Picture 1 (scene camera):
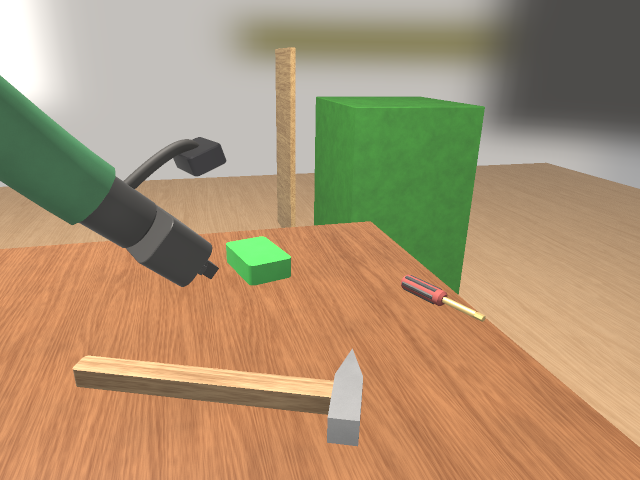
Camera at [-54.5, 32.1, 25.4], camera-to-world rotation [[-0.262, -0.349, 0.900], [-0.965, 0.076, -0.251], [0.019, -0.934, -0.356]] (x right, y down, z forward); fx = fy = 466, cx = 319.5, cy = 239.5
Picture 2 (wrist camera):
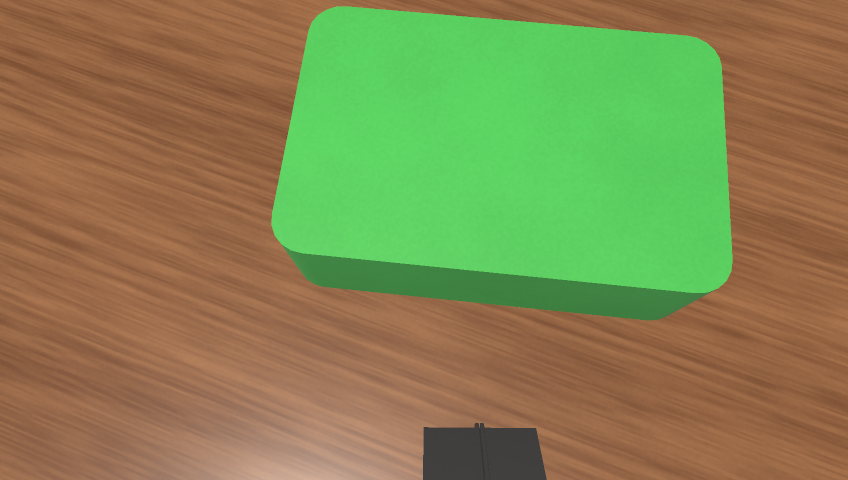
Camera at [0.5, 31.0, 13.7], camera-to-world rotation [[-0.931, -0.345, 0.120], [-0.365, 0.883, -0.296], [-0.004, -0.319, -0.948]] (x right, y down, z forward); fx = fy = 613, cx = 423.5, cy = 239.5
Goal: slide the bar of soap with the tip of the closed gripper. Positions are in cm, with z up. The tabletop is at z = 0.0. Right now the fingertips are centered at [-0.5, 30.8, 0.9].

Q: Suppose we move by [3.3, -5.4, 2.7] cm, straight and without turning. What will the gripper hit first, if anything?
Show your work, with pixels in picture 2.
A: Path of the gripper's tip: [477, 454] to [422, 101]
Height above the table: 0.9 cm to 3.7 cm
After 3.2 cm, a finger hits the bar of soap at [502, 273].
Answer: The bar of soap
